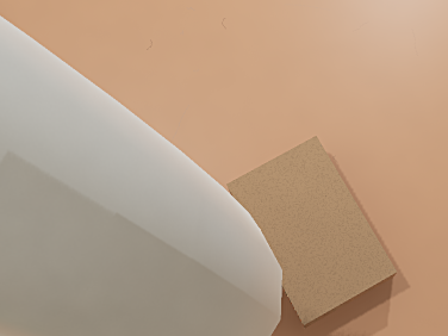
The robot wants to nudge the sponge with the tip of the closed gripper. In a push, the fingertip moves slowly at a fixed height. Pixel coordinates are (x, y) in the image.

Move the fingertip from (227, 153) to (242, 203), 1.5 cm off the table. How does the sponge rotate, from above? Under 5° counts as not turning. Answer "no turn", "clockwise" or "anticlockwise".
anticlockwise
